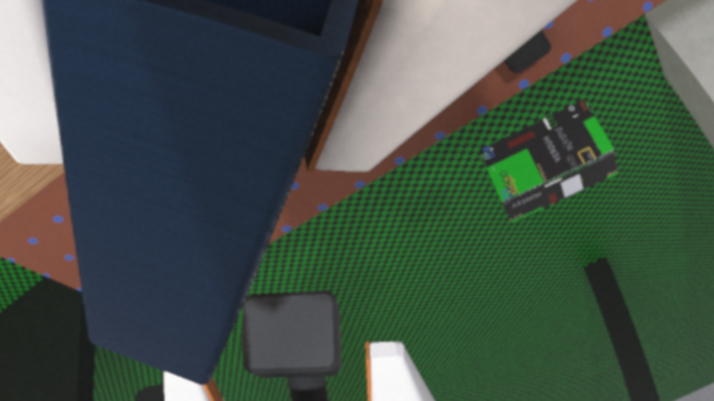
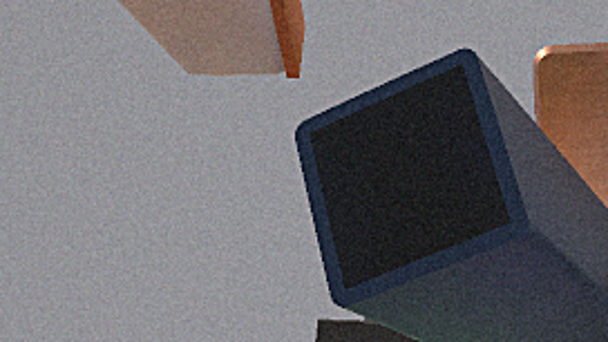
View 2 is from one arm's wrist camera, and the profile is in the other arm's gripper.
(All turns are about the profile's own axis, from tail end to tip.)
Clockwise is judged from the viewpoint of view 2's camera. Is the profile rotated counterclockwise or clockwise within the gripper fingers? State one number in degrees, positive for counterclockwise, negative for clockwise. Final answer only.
22
